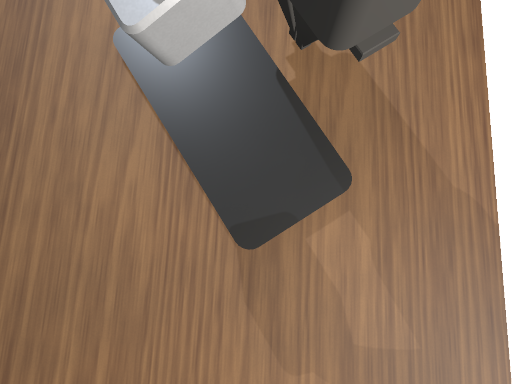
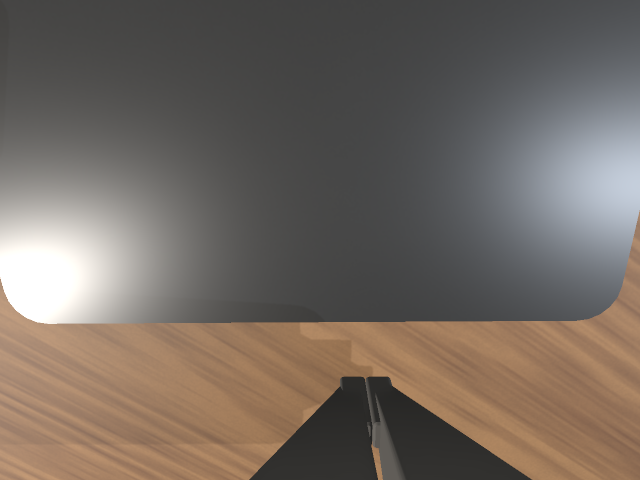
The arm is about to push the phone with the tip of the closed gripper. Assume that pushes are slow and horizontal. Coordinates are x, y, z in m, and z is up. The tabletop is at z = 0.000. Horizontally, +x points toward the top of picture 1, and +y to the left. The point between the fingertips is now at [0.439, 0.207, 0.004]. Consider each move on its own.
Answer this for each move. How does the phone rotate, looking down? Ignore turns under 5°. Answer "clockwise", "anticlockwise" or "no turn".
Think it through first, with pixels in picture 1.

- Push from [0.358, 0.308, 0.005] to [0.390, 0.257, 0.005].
Center of mass: [228, 108]
Path: [122, 171] to [214, 116]
The line of the push goes through the center of mass.
That leaves almost no lever to turn it.
Answer: no turn

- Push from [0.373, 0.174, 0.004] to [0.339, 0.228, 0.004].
Center of mass: [228, 108]
Path: [361, 144] to [267, 204]
Looking along the push, its line passes 0.059 m left of the center of mass.
Pushing on the left turns it clockwise.
Answer: clockwise

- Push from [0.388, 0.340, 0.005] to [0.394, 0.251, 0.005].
Center of mass: [228, 108]
Path: [69, 119] to [225, 110]
Looking along the push, its line passes 0.001 m right of the center of mass.
That leaves almost no lever to turn it.
Answer: no turn

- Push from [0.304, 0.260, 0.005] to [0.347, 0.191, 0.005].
Center of mass: [228, 108]
Path: [206, 270] to [334, 189]
Looking along the push, its line passes 0.071 m right of the center of mass.
Pushing on the right turns it counterclockwise.
Answer: anticlockwise

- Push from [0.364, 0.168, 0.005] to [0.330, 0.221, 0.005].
Center of mass: [228, 108]
Path: [372, 160] to [279, 220]
Looking along the push, its line passes 0.070 m left of the center of mass.
Pushing on the left turns it clockwise.
Answer: clockwise

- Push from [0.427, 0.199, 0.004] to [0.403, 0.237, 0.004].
Center of mass: [228, 108]
Path: [314, 57] to [250, 94]
The line of the push goes through the center of mass.
That leaves almost no lever to turn it.
Answer: no turn

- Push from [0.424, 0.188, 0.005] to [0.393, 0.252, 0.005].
Center of mass: [228, 108]
Path: [333, 61] to [223, 110]
The line of the push goes through the center of mass.
That leaves almost no lever to turn it.
Answer: no turn

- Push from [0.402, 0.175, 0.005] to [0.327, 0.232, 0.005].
Center of mass: [228, 108]
Path: [356, 96] to [259, 227]
Looking along the push, its line passes 0.055 m left of the center of mass.
Pushing on the left turns it clockwise.
Answer: clockwise
